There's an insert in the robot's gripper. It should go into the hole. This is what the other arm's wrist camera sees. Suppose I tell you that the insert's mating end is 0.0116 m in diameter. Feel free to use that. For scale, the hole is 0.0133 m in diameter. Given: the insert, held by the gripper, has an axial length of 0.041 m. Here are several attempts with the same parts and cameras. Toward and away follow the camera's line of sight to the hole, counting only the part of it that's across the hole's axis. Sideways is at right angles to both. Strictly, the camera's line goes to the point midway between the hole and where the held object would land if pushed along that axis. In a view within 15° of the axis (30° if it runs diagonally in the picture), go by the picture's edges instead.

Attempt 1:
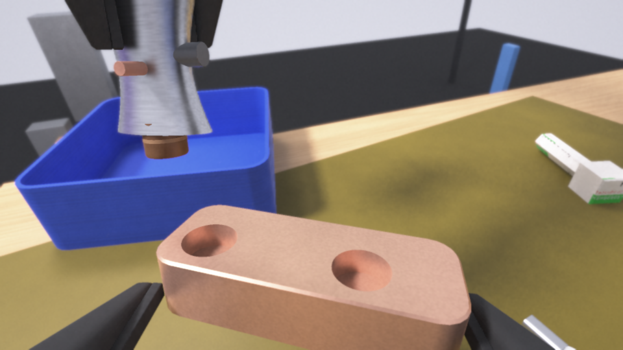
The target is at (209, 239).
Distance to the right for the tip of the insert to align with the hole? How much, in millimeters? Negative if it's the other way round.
7.2

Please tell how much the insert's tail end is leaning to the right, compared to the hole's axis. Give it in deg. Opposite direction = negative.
0

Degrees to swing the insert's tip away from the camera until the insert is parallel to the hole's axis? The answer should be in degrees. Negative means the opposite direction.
7

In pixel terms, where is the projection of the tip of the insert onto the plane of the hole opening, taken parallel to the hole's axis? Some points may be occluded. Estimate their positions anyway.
(174, 195)

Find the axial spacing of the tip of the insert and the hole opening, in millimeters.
13.5 mm

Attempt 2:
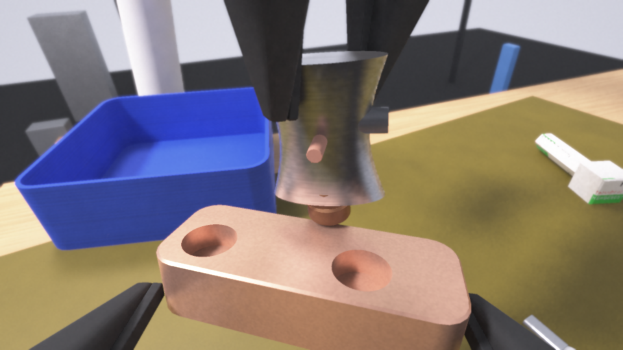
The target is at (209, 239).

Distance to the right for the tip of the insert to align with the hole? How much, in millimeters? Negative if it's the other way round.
-31.0

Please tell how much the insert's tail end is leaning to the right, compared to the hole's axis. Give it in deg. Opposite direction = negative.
-7

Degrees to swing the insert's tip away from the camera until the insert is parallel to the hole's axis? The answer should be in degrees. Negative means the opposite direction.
-5

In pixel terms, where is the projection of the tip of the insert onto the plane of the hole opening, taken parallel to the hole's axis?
(329, 217)

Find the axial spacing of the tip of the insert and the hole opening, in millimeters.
1.6 mm

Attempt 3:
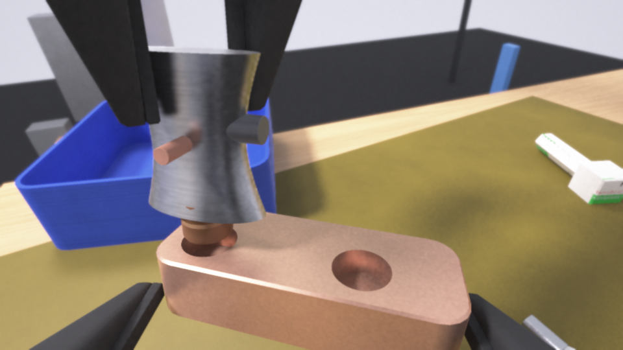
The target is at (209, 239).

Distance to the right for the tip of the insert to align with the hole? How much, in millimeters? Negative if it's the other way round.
0.0

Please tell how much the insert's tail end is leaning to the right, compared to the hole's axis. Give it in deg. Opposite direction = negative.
0

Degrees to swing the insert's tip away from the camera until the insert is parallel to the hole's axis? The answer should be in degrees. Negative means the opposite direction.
0

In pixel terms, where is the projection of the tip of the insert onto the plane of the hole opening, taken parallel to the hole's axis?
(209, 239)

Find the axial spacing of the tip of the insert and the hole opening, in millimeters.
2.6 mm

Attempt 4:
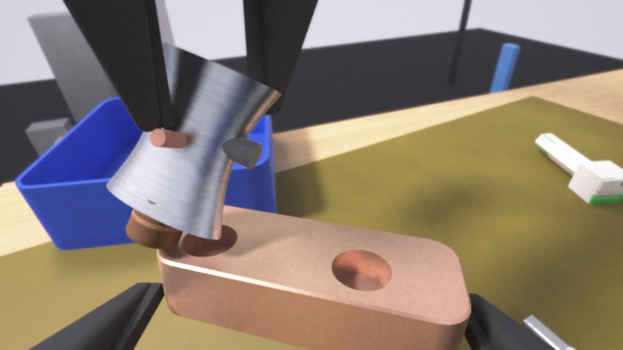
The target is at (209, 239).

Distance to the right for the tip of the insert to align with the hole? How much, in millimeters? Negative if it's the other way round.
12.2

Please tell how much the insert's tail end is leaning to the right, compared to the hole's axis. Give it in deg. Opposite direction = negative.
28

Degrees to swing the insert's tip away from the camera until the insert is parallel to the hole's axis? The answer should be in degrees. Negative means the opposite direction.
7

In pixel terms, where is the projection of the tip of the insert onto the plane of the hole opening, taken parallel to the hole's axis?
(155, 248)

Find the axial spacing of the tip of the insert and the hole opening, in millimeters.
3.4 mm

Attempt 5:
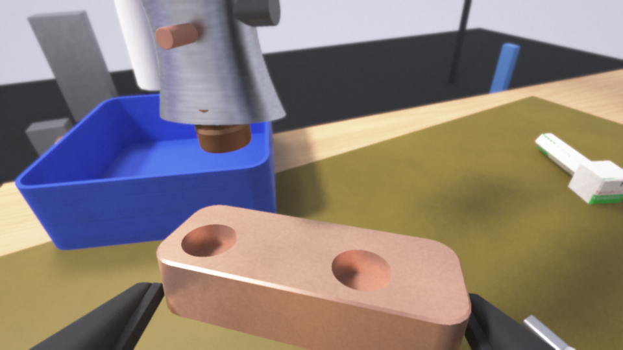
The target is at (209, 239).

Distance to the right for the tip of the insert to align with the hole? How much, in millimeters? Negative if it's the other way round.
-6.0

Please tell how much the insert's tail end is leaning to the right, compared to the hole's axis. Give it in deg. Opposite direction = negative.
-7

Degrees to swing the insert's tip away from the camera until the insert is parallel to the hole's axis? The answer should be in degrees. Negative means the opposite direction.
-3

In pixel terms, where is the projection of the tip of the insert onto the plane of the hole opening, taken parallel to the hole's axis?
(233, 230)

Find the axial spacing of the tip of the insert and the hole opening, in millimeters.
23.8 mm

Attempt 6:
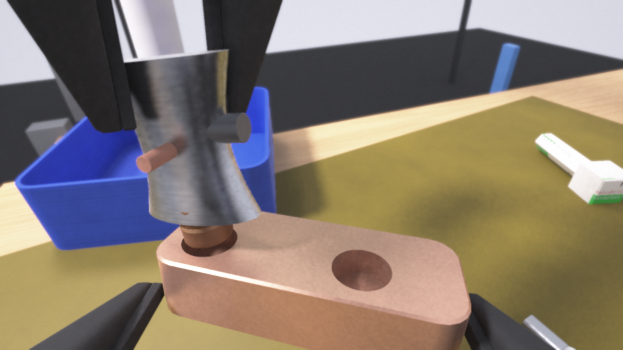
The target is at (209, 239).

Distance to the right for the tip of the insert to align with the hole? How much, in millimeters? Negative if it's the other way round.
-0.1

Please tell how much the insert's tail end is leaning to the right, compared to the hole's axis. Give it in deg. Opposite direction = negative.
-7

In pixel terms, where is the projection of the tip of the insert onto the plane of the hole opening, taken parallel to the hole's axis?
(210, 239)

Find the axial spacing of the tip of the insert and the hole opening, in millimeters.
1.5 mm

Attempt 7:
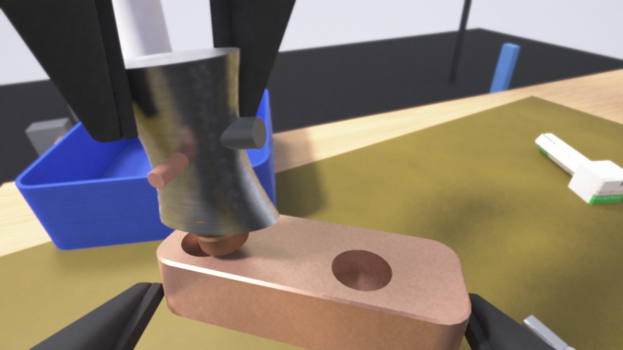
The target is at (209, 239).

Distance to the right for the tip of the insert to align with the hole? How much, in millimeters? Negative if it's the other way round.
-3.6

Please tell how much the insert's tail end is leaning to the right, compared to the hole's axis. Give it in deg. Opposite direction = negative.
-11

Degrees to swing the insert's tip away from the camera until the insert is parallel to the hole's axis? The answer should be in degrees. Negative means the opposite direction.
-3

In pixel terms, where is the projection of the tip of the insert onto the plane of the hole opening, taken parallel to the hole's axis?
(226, 246)

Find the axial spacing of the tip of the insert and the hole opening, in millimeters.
2.3 mm

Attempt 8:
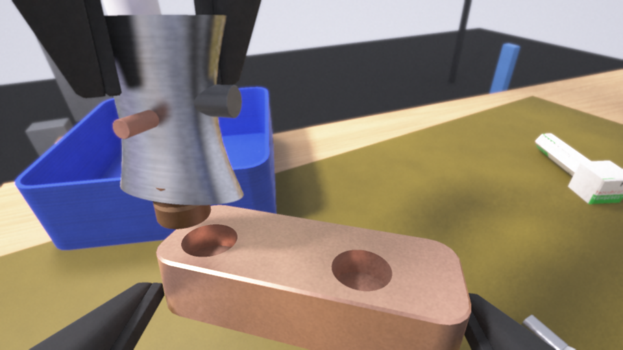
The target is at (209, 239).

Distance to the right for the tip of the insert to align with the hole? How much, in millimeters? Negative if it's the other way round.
4.8

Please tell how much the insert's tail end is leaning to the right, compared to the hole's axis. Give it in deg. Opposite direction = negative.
-1

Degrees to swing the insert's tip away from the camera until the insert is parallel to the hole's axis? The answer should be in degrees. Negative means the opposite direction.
1

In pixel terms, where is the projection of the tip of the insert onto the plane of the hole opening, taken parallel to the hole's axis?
(189, 245)

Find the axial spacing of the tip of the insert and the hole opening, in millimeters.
8.2 mm
